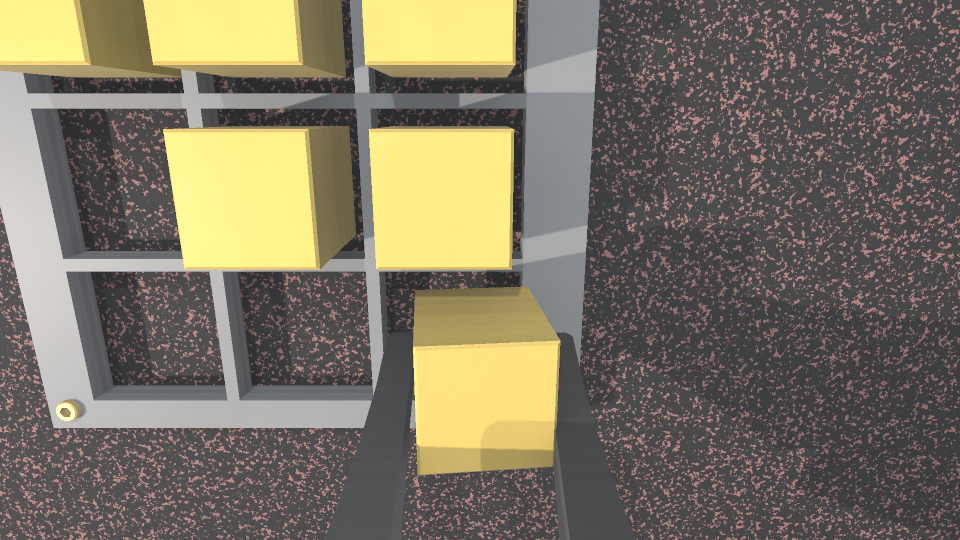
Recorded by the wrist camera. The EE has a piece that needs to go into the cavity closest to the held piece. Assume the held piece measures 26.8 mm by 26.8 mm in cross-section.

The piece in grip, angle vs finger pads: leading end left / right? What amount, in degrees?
left, 6 degrees
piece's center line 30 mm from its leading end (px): (485, 401)
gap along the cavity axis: 3 mm
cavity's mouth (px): (451, 338)

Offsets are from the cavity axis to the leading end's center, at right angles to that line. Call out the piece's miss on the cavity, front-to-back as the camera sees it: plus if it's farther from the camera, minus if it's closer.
-1 mm

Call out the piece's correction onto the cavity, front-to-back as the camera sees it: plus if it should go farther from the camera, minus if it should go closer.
+1 mm
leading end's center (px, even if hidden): (471, 339)
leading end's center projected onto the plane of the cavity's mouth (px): (472, 335)
